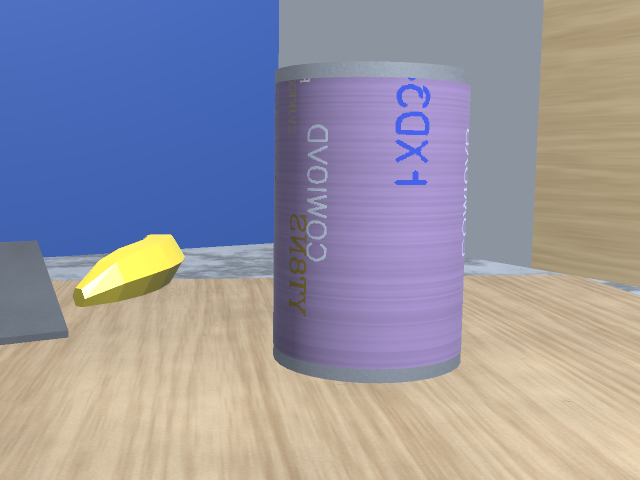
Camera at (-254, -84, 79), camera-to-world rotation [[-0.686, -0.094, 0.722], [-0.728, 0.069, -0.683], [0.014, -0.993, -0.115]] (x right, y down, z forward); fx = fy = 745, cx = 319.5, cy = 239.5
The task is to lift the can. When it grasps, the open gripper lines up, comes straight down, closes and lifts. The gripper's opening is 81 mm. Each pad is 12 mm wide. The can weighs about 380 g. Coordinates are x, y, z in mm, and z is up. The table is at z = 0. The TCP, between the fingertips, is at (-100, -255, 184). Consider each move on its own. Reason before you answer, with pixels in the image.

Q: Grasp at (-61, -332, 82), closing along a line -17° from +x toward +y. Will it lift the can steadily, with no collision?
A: Open fingertips: (385, 147) and (502, 147)
Their height above the table: 82 mm
Way in: clear.
The fingers overlap it by 28 mm from their tips.
They meet a corner or a slope.
That's too steep for friction to hold.
Answer: No.

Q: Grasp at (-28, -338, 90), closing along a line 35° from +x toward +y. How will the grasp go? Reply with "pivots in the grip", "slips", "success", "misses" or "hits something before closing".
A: Open fingertips: (299, 129) and (478, 130)
Their height above the table: 90 mm
Way in: clear.
Between the pads: nothing. They close 7 mm to the side of it.
Answer: misses

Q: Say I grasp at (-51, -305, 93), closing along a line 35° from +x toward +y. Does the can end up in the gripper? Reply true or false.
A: Open fingertips: (276, 120) and (479, 121)
Their height above the table: 93 mm
Way in: clear.
The fingers overlap it by 17 mm from their tips.
Width at the pads: 73 mm
Once gripped, the pads press on it about 5° from head-on.
Weight: about 380 g
Center of mass: (369, 217), 9 mm horizontally from the middle of where it's gripped
The pads can hold that.
Answer: true

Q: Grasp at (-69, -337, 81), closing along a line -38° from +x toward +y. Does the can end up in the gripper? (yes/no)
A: Open fingertips: (436, 150) and (491, 150)
Their height above the table: 81 mm
Way in: clear.
The fingers overlap it by 29 mm from their tips.
They only catch its edge, so the first finger pushes it aside.
Answer: no
